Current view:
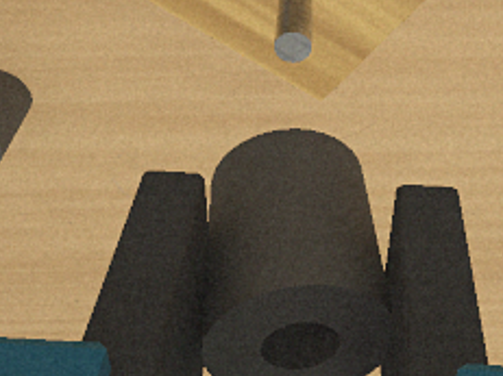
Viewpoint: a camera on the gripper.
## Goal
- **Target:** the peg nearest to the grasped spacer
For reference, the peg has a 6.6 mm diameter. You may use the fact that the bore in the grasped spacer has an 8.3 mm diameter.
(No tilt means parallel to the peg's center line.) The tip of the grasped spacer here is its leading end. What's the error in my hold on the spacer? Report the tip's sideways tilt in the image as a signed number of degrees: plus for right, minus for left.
-5.7°
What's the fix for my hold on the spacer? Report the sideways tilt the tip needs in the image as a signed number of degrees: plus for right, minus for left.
5.7°
